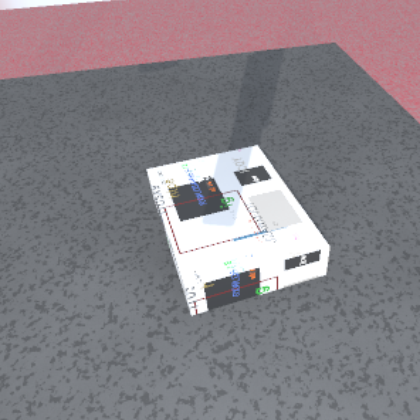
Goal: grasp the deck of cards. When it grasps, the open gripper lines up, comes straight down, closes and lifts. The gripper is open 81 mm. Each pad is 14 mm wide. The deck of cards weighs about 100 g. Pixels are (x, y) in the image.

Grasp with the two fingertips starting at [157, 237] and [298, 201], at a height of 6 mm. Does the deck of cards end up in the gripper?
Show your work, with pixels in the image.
Way in: clear.
The fingers overlap it by 13 mm from their tips.
Width at the pads: 68 mm
Once gripped, the pads press on it head-on.
Weight: about 100 g
Center of mass: [229, 217], 3 mm horizontally from the middle of where it's gripped
The pads can hold that.
Answer: Yes
